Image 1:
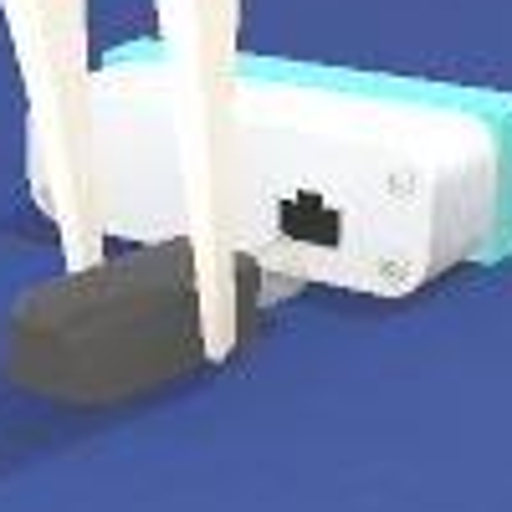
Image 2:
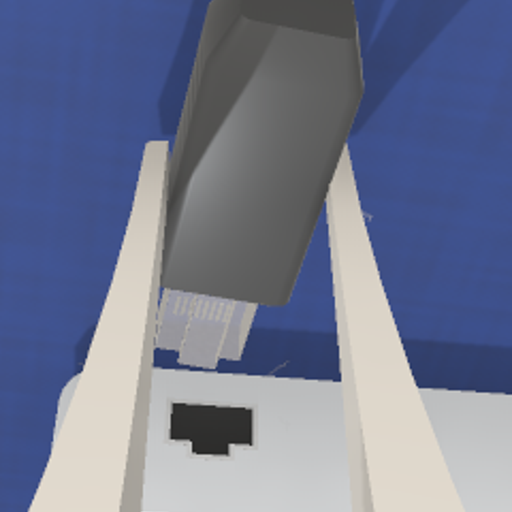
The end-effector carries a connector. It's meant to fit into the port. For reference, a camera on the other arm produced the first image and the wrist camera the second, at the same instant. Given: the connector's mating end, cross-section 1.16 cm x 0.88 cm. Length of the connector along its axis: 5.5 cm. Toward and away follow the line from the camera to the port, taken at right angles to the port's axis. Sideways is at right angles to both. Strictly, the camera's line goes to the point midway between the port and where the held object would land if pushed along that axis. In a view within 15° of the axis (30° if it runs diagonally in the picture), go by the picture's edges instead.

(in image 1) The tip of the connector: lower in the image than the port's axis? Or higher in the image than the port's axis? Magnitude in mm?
3.2 mm lower
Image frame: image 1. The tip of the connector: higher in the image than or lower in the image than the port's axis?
Lower
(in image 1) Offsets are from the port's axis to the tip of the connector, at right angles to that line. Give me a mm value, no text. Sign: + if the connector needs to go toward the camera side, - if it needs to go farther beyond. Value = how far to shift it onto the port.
-1.8
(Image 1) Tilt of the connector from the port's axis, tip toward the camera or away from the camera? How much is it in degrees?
6 degrees toward
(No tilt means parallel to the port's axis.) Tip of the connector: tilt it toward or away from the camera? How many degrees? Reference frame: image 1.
Away, 6°
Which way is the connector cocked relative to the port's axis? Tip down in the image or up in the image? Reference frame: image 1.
Down
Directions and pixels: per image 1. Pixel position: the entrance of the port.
(308, 223)
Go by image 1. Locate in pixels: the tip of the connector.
(276, 263)
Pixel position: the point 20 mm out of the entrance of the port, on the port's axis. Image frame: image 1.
(246, 256)
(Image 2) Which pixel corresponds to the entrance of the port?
(211, 423)
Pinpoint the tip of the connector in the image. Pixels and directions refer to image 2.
(197, 337)
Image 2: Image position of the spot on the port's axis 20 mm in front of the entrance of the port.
(223, 328)
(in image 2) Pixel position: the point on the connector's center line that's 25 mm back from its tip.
(237, 204)
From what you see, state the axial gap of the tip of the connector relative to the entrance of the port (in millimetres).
16.1
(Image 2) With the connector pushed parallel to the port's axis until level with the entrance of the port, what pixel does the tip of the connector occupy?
(189, 413)
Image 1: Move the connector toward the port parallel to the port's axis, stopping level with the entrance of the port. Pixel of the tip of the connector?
(325, 236)
